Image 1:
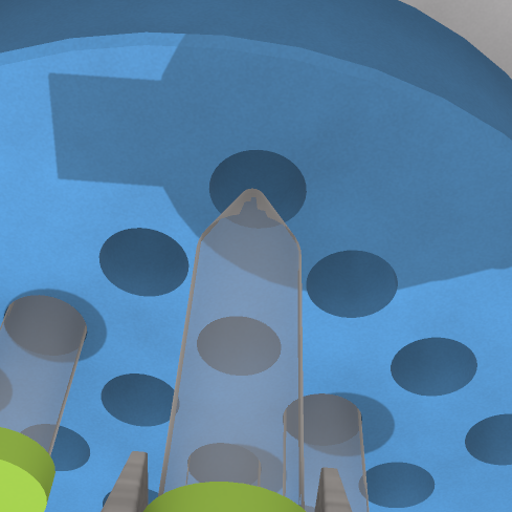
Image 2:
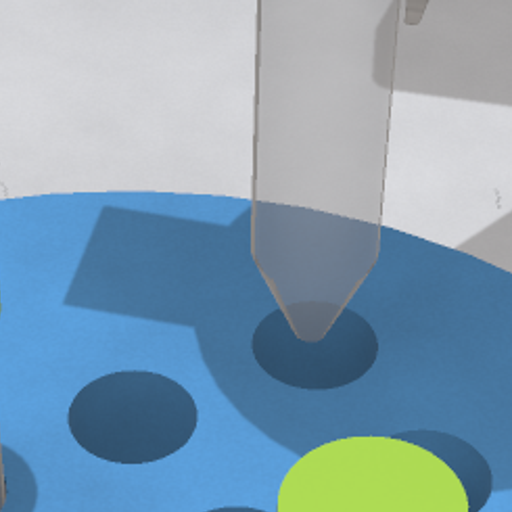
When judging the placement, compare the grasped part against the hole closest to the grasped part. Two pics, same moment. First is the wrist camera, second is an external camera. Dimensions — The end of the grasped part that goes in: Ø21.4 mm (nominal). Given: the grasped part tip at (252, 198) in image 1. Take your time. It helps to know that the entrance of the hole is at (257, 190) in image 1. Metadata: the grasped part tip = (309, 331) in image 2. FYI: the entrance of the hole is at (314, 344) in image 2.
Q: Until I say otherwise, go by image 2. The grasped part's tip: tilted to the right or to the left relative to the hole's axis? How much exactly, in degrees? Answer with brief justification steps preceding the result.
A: Tip at (309, 331)
50 mm back along its center line: (323, 96)
If it were straight, that would be at (323, 96)
The difference has a component of 0.0 px to the right
At about 6.44 px/mm, that's 0.0 / 6.44 = 0.0 mm
Its rear end leans asin(0.0 / 50) = 0° that way
Answer: 0 degrees
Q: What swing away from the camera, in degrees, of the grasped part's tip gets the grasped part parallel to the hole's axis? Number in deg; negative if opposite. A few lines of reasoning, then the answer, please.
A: Tip at (309, 331)
50 mm back along its center line: (323, 96)
If it were straight, that would be at (323, 96)
The difference has a component of 0.0 px nearer to the camera
At about 4.05 px/mm, that's 0.0 / 4.05 = 0.0 mm
Its rear end leans asin(0.0 / 50) = 0° that way
Answer: 0
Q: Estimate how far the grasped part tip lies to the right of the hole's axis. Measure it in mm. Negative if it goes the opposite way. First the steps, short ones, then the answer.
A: Tip at (309, 331), hole at (314, 344)
Gap along the axis ≈ 3.0 mm
Pushed straight in, it lands at (309, 343)
Its miss has a component of 5.7 px to the left
Scale that way ≈ 5.74 px/mm
Offset = 5.7 / 5.74 = 1.0 mm
Answer: -1.0
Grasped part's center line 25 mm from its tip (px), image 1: (247, 275)
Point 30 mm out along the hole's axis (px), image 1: (251, 282)
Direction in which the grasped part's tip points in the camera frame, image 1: [0.07, -0.54, 0.84]
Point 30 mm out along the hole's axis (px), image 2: (322, 211)
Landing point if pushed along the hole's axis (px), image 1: (253, 190)
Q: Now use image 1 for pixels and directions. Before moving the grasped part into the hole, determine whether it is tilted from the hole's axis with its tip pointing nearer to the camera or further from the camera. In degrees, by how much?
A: 0 degrees
